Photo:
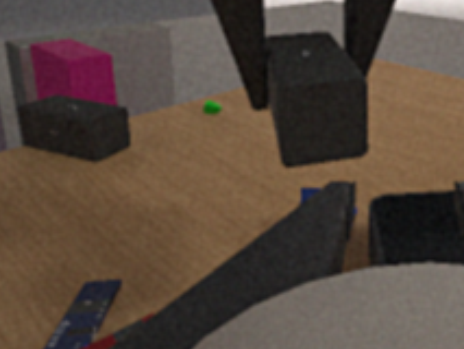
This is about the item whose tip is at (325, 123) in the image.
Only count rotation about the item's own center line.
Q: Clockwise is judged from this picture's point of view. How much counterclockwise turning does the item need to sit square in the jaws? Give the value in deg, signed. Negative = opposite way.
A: -2
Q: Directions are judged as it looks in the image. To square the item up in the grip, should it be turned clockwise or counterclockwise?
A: clockwise
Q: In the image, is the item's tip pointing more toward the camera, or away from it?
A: toward
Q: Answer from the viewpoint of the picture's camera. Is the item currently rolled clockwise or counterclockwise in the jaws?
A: counterclockwise
